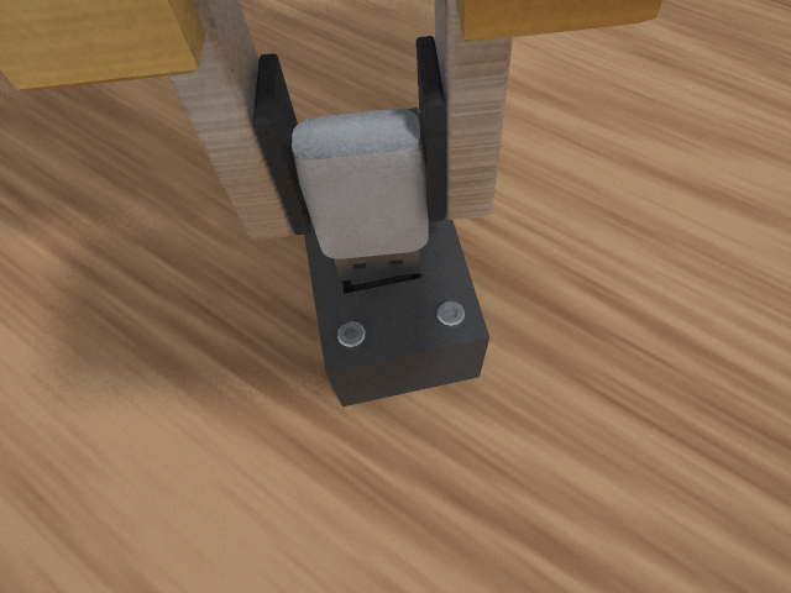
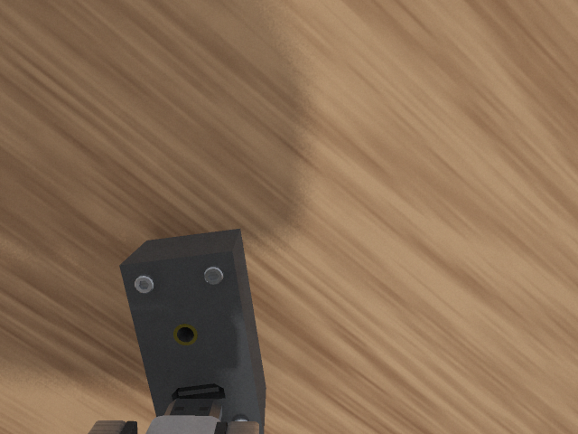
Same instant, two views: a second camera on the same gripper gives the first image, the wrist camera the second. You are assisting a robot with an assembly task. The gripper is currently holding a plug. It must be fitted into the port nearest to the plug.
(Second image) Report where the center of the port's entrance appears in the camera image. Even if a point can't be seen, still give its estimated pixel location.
(197,393)

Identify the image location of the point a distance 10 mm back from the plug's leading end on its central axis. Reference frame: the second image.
(186,432)

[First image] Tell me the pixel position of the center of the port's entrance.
(380,274)

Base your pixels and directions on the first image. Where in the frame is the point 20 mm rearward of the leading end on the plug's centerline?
(366,190)

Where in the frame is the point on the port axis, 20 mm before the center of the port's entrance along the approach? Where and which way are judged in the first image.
(370,208)

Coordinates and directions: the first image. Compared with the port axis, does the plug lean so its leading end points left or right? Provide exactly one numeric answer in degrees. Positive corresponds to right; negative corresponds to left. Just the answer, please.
1

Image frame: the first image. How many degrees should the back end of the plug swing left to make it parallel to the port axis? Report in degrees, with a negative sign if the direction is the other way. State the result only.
-1

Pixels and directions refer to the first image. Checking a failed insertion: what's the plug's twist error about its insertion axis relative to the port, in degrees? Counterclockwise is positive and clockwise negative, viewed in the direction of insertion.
-8°

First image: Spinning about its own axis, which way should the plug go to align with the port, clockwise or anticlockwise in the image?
It should go anticlockwise.

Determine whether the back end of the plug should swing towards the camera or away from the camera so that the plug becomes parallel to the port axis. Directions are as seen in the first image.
towards

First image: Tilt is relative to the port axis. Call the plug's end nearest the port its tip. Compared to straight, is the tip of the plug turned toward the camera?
Yes

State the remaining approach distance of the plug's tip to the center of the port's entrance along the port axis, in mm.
4 mm

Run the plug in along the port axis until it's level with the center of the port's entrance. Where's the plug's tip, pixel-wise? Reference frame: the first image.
(381,277)

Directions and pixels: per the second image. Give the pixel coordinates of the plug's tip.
(195,405)

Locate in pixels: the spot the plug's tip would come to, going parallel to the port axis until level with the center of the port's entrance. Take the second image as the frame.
(198,396)

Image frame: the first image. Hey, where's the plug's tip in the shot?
(380,267)
